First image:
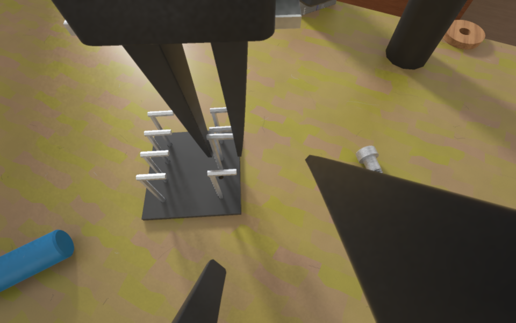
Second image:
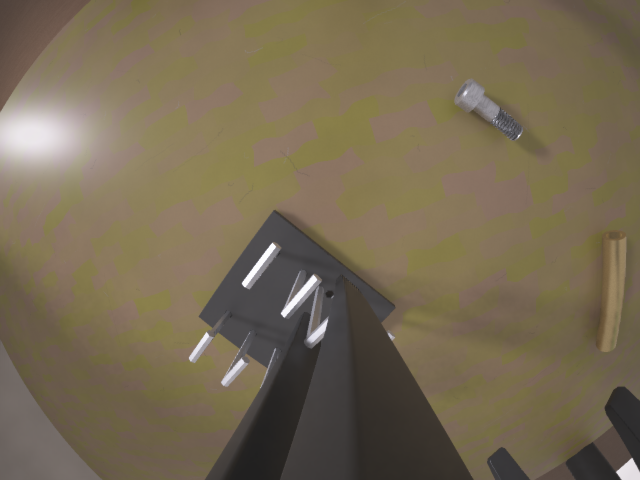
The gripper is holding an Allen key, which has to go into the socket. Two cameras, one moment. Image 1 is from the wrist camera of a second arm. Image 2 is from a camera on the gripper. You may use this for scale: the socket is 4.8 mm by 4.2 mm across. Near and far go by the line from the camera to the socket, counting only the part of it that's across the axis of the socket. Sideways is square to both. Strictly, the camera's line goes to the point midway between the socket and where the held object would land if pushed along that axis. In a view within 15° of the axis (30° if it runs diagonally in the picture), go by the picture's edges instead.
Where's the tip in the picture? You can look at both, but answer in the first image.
(220,168)
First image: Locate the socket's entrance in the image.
(221,176)
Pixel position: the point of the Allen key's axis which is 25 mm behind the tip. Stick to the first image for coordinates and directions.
(216,155)
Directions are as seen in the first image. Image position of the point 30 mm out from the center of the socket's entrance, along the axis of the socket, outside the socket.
(215,161)
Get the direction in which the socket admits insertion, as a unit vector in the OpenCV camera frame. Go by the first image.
[0.02, 0.47, 0.88]
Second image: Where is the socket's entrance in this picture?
(329,294)
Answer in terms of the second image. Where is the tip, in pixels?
(320,289)
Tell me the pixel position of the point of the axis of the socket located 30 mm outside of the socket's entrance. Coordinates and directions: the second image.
(327,318)
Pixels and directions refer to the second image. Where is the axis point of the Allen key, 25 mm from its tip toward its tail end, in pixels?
(316,308)
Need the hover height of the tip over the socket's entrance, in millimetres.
3.6
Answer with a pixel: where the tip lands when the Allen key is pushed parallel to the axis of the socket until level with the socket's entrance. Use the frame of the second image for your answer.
(320,287)
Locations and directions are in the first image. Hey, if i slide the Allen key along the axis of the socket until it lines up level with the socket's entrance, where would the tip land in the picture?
(221,170)
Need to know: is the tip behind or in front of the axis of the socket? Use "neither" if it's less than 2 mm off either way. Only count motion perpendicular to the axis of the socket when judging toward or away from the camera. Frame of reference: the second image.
In front
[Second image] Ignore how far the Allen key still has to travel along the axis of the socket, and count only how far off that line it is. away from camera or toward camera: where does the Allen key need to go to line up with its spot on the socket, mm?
away from camera, 3.8 mm
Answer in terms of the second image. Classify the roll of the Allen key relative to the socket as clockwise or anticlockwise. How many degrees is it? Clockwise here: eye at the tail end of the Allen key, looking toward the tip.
Unclear from this view: probably between 29 degrees clockwise and 4 degrees anticlockwise. A closer look or another angle would help.
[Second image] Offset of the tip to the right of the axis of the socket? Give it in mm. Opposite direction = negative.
-5.6
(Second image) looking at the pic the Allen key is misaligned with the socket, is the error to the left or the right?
to the left
